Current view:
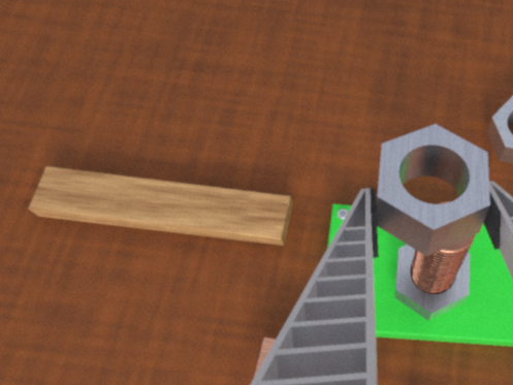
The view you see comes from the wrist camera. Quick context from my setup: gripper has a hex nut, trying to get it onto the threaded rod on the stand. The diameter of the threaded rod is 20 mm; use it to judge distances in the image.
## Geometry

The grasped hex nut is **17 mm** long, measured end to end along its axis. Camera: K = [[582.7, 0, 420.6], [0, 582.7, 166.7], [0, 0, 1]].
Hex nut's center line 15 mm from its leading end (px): [433, 177]
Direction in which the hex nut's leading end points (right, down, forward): [-0.10, 0.56, 0.82]
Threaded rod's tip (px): [448, 226]
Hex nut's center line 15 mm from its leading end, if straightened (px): [432, 184]
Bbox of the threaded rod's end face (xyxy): [423, 201, 474, 250]
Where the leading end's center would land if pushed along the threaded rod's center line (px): [423, 226]

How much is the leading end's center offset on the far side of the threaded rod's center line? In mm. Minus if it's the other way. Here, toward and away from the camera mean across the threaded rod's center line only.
-2.7

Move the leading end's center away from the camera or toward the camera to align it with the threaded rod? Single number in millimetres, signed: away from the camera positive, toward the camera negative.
2.7

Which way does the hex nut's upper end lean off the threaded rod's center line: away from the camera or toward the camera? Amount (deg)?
Away, 9 deg
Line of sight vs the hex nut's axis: 31 deg
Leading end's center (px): [428, 203]
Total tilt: 9 deg
